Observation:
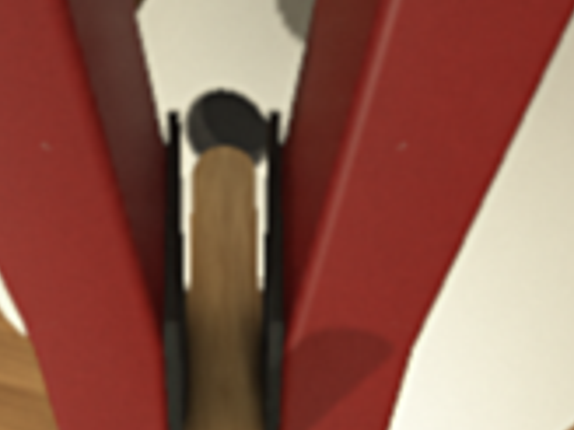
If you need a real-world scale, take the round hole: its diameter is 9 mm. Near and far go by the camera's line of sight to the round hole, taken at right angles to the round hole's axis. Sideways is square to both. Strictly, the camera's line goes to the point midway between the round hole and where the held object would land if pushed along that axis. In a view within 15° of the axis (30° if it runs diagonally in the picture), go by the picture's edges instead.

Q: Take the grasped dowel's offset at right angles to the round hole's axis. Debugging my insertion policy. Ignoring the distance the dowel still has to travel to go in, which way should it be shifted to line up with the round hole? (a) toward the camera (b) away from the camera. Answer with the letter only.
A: b

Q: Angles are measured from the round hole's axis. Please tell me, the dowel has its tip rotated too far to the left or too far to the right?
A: Too far to the left.

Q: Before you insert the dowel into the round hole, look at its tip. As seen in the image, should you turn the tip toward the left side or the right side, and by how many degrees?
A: The right side, 14.9 degrees

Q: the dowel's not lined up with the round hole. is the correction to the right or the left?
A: to the left

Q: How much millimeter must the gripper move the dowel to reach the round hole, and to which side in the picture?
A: 2 mm to the left

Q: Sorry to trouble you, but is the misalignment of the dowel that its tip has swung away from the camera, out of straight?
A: Yes
